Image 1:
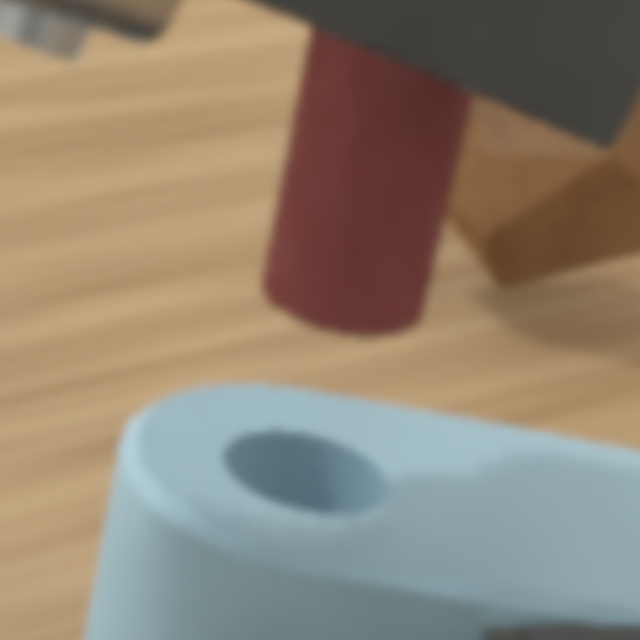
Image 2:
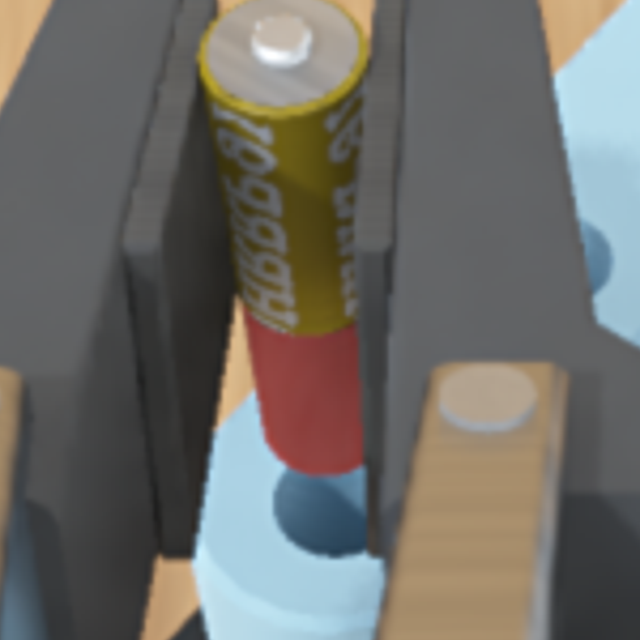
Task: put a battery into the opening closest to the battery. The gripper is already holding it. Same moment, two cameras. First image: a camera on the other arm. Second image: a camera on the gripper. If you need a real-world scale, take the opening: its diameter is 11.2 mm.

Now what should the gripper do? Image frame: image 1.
It's lined up and straight, so guide it straight in.
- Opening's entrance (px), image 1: [306, 471]
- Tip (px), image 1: [340, 303]
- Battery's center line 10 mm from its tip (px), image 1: [371, 160]
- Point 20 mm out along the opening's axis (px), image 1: [371, 194]
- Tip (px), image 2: [327, 421]
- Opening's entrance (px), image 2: [338, 499]
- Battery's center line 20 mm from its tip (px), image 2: [310, 274]
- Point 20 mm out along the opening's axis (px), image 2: [323, 363]
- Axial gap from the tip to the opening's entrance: 12.3 mm
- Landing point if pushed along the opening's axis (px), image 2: [337, 502]
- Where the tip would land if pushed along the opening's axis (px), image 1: [301, 470]
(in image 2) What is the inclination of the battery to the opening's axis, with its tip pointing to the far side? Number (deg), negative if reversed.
1
